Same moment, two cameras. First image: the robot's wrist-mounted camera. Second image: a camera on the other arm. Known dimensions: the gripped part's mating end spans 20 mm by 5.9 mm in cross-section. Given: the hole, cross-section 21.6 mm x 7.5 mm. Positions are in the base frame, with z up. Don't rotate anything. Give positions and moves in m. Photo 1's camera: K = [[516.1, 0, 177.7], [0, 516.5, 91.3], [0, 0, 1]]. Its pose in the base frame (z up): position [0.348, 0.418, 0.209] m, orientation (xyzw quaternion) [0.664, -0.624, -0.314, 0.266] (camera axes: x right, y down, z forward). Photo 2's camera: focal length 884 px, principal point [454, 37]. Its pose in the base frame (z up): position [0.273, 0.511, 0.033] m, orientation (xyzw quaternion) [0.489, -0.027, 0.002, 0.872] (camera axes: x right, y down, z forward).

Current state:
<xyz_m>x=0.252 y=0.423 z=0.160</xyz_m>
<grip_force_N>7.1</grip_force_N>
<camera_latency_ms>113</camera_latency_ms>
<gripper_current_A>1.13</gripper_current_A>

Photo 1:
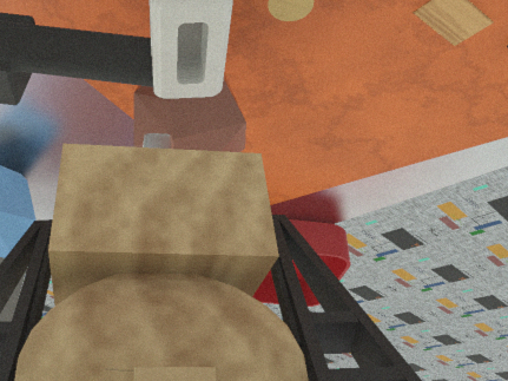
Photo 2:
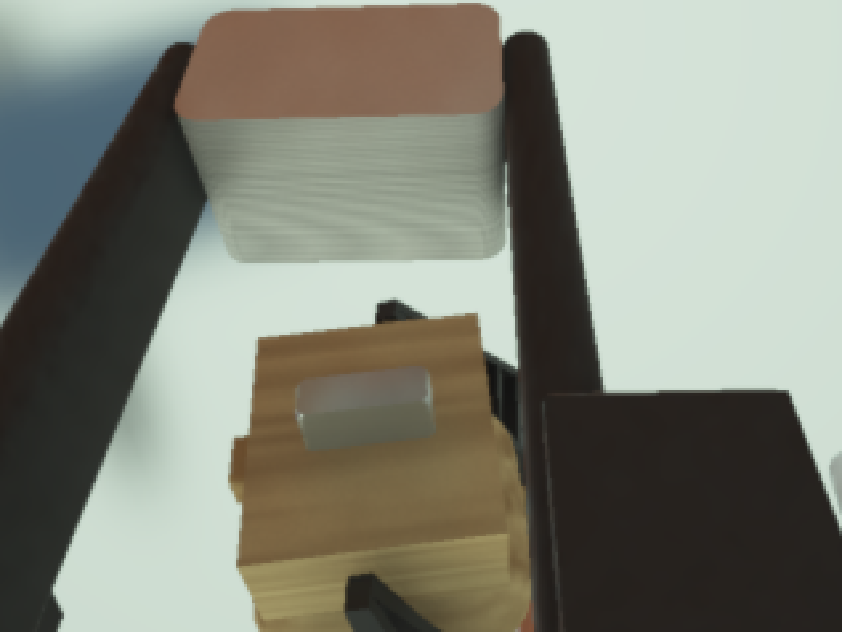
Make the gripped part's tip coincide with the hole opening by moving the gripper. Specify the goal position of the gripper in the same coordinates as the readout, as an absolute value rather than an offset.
x=0.256 y=0.417 z=0.130
